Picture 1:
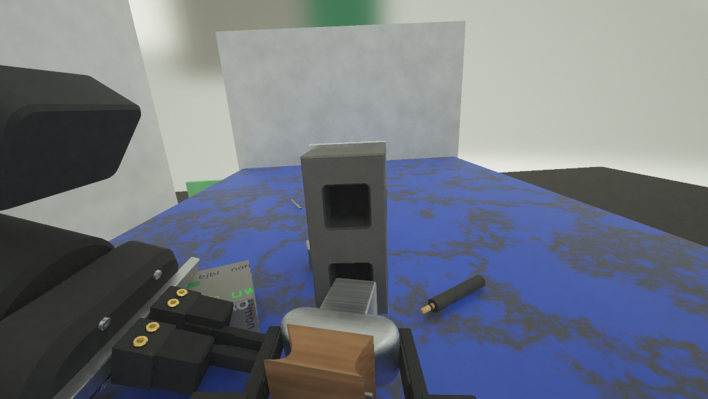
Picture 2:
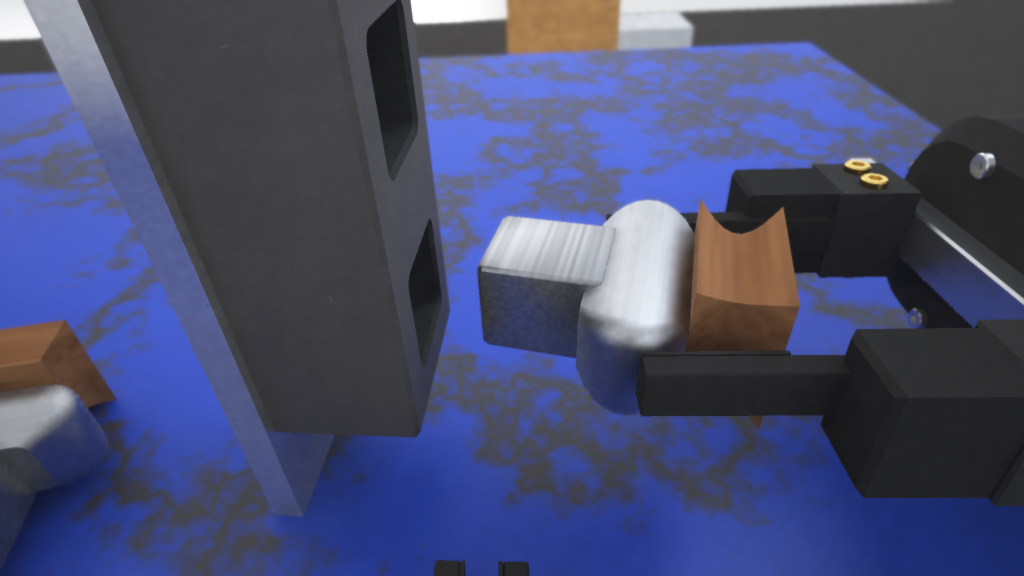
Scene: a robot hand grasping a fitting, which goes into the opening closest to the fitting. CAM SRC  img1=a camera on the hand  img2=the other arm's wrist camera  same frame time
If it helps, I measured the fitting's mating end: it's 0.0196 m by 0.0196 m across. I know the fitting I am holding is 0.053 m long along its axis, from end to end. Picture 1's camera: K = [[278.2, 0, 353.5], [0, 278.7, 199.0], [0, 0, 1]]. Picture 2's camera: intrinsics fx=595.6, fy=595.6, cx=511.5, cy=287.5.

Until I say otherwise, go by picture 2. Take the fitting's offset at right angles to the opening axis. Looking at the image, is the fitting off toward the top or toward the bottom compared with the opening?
It's off toward the top of the image.
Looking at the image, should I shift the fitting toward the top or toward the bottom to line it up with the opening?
Shift it toward the bottom of the image.
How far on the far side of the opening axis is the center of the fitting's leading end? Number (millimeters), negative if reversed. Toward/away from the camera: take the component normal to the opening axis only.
2.0
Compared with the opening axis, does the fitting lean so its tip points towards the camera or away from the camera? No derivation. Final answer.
Away
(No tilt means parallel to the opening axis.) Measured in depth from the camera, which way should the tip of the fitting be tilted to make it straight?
Toward the camera
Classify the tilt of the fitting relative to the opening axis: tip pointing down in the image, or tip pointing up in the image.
Up
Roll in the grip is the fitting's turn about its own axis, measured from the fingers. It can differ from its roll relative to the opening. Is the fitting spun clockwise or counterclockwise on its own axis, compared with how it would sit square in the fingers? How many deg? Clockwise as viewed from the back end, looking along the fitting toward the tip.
Counterclockwise, 5°
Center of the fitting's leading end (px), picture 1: [356, 296]
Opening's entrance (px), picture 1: [351, 282]
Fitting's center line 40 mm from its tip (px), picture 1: [330, 367]
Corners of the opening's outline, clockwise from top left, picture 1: [329, 264], [371, 263], [372, 299], [332, 300]
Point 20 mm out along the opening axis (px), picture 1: [348, 307]
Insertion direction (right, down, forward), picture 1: [0.05, -0.29, 0.96]
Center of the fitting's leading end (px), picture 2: [494, 278]
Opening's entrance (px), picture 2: [427, 292]
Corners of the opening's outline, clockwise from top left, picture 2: [430, 219], [441, 300], [423, 367], [408, 281]
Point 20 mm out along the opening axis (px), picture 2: [525, 294]
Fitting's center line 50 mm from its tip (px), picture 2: [750, 313]
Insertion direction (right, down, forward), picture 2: [-1.00, -0.02, 0.08]
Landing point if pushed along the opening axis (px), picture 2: [429, 277]
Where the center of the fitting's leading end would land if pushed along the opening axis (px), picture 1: [357, 280]
